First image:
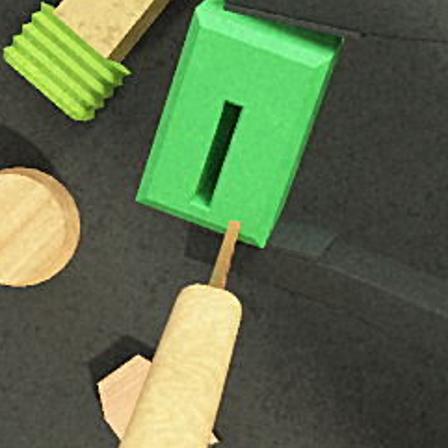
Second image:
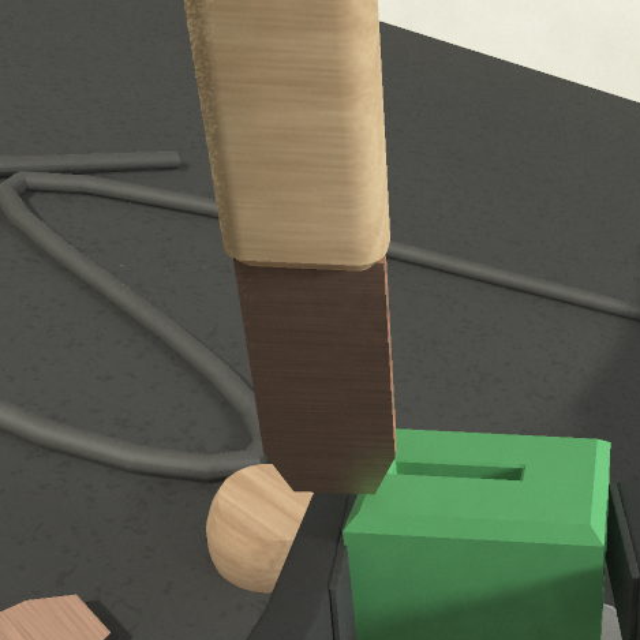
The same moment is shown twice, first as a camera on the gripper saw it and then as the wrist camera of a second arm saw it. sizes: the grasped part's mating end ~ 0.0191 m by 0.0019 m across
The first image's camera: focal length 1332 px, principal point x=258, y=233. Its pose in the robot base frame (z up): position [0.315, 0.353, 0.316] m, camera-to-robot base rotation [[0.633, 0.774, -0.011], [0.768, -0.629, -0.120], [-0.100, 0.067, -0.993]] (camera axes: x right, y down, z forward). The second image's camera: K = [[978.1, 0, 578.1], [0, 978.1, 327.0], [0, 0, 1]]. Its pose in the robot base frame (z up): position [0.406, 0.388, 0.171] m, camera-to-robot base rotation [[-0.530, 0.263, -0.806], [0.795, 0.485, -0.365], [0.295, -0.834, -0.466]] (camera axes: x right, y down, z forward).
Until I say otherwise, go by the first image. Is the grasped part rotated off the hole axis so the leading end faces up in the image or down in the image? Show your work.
Leading end at x=228, y=255
50 mm back along its center line: x=193, y=363
If it were straight, that would be at x=164, y=369
The difference has a component of 7.8 px up in the image
At about 5.97 px/mm, that's 7.8 / 5.97 = 1.3 mm
Its back end leans asin(1.3 / 50) = 1° that way, so its leading end points down in the image
Answer: Down
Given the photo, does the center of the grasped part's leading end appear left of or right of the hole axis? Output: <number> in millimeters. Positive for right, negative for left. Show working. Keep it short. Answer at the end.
Leading end at x=228, y=255, hole at x=216, y=155
Gap along the axis ≈ 0.9 mm
Pushed straight in, it lands at x=228, y=253
Its miss has a component of 11.6 px right
Scale that way ≈ 5.32 px/mm
Offset = 11.6 / 5.32 = 2.2 mm
Answer: 2.2
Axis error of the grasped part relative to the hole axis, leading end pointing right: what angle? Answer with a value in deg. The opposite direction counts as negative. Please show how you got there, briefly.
Leading end at x=228, y=255
50 mm back along its center line: x=193, y=363
If it were straight, that would be at x=164, y=369
The difference has a component of 29.1 px right
At about 6.46 px/mm, that's 29.1 / 6.46 = 4.5 mm
Its back end leans asin(4.5 / 50) = 5° that way, so its leading end points left
Answer: -5
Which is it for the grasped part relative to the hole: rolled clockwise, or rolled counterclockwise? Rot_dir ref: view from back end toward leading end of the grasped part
Counterclockwise
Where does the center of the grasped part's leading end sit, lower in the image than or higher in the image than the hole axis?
Lower
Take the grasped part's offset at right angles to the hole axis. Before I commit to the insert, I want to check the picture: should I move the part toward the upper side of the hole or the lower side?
Move it toward the upper side in the picture.
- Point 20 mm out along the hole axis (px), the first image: x=192, y=189
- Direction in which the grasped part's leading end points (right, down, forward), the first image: [0.08, -0.31, 0.95]
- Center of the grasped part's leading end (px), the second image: x=334, y=490
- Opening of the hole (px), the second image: x=457, y=468
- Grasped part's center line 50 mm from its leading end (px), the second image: x=303, y=194
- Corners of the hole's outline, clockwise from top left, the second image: x=395, y=459, x=522, y=465, x=520, y=478, x=390, y=471
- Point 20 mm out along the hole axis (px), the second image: x=450, y=361
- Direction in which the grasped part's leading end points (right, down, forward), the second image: [-0.06, 0.83, 0.56]
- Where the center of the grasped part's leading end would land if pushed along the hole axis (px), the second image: x=335, y=495
